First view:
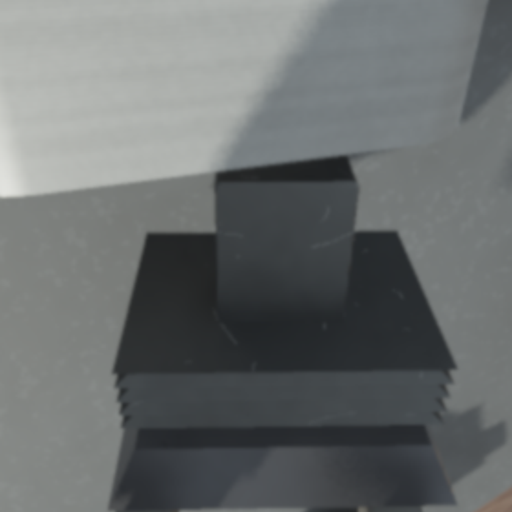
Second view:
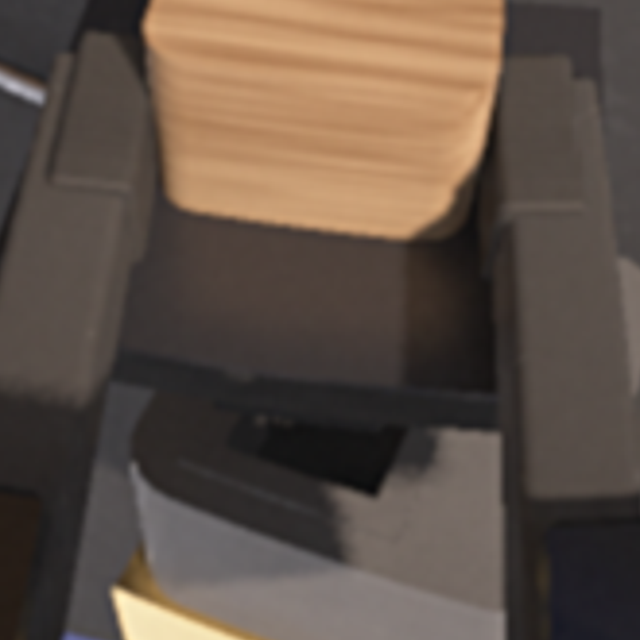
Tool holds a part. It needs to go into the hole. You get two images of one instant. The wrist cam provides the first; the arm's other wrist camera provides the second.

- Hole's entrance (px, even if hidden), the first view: [265, 105]
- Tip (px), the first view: [283, 157]
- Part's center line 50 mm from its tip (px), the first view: [274, 383]
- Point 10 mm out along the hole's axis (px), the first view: [263, 167]
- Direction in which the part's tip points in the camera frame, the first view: [0.01, -0.88, -0.47]
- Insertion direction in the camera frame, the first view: [0.01, -0.86, -0.51]
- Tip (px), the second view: [305, 372]
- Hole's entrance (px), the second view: [322, 427]
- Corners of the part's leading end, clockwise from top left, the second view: [238, 315], [389, 334], [376, 431], [216, 409]
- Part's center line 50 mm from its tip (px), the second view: [319, 154]
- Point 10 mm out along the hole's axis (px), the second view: [326, 394]
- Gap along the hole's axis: 10.0 mm
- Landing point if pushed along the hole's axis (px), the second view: [302, 406]
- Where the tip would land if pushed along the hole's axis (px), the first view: [286, 97]
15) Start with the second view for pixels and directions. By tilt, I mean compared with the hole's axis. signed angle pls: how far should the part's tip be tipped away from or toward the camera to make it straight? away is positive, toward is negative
-3°
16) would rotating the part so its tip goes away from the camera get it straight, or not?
no
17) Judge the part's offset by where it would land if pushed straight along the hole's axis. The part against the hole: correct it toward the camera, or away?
toward the camera
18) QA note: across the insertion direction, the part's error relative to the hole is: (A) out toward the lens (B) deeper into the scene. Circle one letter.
B
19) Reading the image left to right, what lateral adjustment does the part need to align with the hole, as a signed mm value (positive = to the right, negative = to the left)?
+2.9 mm
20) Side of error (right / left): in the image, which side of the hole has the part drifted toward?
Left
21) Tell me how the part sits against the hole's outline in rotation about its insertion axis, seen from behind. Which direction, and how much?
Counterclockwise, 14 degrees
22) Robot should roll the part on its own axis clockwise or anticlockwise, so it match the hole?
clockwise
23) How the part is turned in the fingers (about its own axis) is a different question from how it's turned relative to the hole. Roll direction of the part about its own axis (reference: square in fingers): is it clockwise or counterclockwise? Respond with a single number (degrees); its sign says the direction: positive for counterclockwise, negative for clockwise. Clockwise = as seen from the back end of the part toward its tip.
-5
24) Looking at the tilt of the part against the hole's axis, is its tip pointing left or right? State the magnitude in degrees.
0°
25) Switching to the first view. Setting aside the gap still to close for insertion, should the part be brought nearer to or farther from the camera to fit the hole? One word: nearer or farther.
nearer
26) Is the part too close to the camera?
No.
